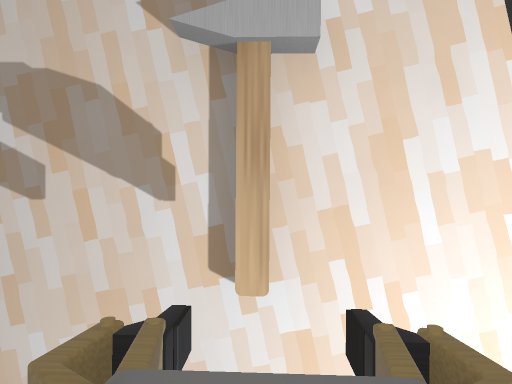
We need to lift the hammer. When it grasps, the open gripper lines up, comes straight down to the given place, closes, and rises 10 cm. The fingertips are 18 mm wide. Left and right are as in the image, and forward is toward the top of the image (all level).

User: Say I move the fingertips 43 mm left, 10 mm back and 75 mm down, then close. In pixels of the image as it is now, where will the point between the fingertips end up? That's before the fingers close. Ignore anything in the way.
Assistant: [201, 291]

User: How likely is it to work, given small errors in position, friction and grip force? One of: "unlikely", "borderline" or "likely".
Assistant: unlikely
